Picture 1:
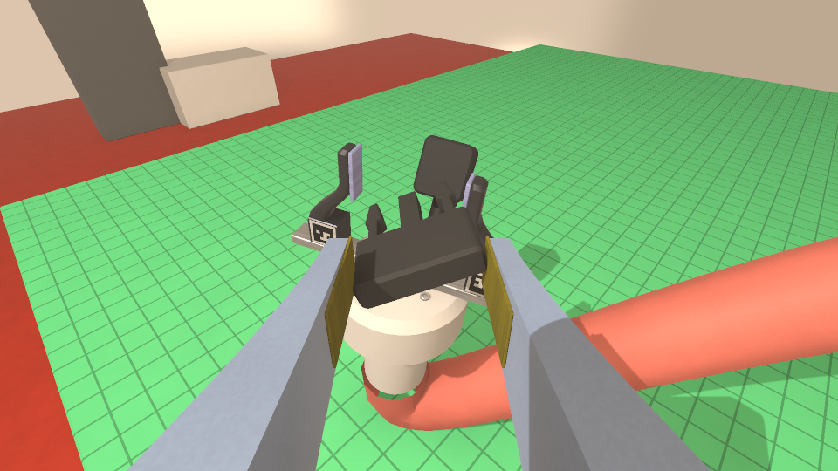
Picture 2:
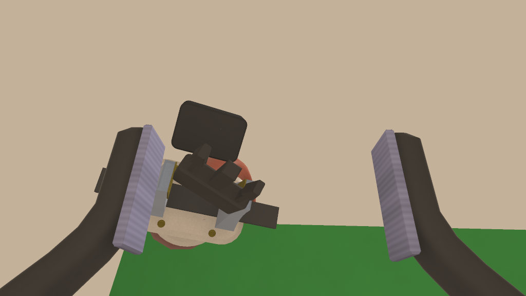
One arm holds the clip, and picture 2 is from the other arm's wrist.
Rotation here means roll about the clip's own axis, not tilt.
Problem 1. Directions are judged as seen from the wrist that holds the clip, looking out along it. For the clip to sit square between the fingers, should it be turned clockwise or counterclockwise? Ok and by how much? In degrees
clockwise, 19 degrees
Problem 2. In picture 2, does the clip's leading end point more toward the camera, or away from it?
toward
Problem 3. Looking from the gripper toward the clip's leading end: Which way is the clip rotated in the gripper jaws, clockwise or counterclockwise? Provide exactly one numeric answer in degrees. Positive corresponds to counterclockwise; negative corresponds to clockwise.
19
